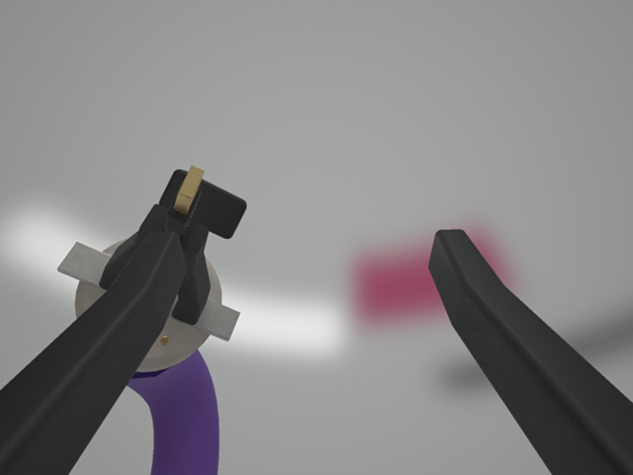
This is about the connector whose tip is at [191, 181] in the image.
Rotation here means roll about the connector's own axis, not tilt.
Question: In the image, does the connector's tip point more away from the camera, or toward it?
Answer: toward

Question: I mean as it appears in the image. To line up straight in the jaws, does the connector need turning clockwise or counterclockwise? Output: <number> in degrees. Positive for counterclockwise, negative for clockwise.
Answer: -4

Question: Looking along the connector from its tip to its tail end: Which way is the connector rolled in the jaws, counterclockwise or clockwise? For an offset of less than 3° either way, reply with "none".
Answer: counterclockwise
